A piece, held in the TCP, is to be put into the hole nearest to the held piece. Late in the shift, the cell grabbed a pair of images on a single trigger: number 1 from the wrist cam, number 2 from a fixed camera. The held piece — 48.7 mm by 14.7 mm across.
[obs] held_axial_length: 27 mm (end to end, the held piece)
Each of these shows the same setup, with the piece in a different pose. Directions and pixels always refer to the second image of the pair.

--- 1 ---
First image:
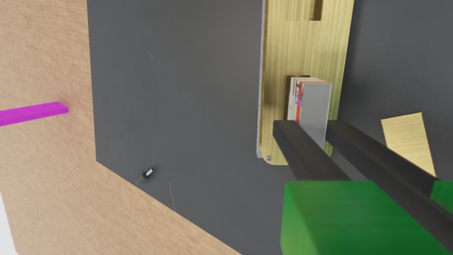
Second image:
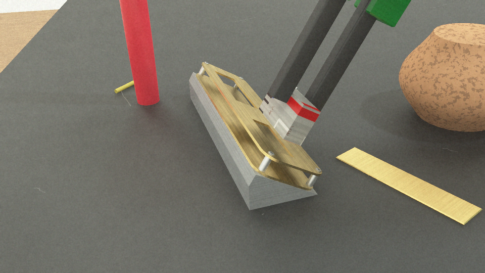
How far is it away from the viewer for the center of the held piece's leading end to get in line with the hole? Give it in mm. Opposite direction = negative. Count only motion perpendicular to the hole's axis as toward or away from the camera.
0
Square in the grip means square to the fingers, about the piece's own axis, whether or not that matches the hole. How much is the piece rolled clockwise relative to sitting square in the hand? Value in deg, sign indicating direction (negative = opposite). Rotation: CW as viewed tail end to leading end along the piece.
0
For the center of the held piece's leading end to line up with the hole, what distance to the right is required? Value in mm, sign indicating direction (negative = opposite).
0
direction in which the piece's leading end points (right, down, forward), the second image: [-0.47, 0.83, 0.29]

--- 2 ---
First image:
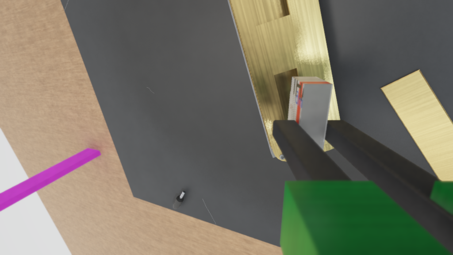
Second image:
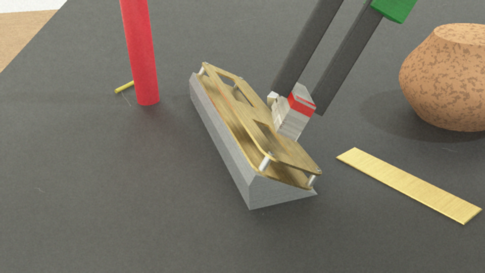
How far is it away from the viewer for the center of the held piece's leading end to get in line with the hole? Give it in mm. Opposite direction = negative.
2
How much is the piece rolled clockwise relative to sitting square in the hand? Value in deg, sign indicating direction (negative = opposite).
0
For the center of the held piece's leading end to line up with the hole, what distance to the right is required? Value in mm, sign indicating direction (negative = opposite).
-1
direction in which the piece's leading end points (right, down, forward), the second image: [-0.46, 0.83, 0.33]

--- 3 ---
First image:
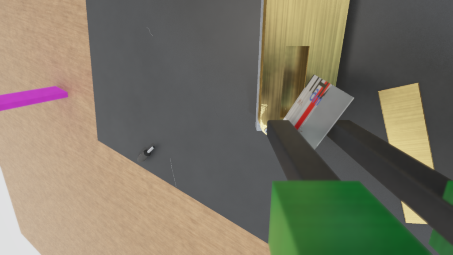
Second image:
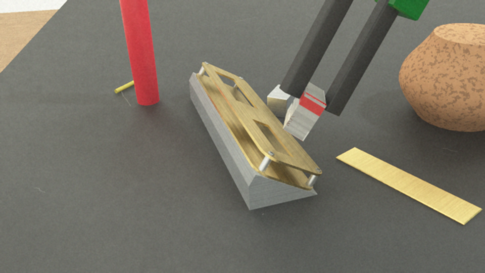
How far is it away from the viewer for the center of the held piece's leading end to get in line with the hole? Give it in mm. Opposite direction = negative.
12
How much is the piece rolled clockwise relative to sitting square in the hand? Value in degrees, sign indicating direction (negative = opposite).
28
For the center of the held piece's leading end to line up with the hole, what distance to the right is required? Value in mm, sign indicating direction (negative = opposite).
-9
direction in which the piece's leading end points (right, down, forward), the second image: [-0.49, 0.81, 0.31]

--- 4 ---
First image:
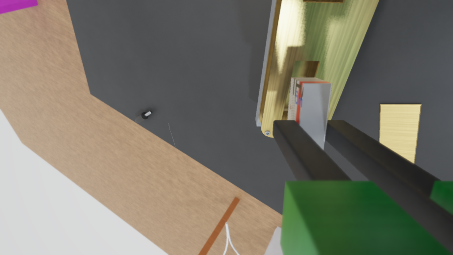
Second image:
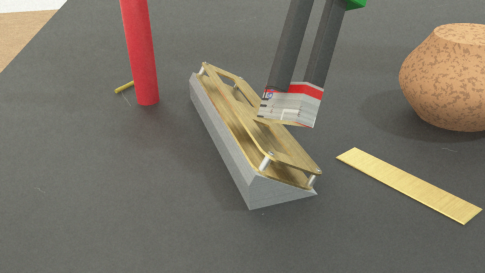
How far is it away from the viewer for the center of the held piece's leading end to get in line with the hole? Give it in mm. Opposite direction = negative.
6
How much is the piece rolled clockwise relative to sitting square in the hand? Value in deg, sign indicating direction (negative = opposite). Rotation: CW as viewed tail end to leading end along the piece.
0
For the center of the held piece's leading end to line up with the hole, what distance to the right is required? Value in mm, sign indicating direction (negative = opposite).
-1
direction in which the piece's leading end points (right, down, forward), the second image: [-0.28, 0.96, -0.04]

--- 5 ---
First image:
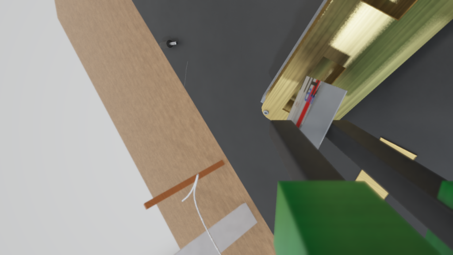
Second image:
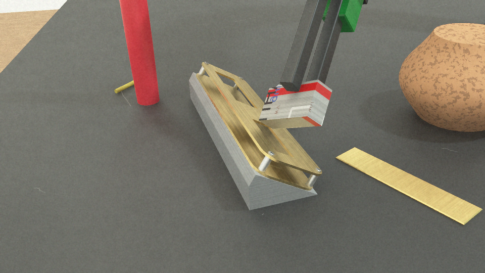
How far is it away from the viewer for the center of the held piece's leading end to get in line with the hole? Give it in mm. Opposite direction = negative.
7
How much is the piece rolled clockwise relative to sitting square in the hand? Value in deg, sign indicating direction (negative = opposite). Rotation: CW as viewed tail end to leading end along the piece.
19
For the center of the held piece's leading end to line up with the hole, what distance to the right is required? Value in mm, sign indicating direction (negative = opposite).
-5
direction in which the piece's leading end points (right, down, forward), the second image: [-0.31, 0.91, -0.27]
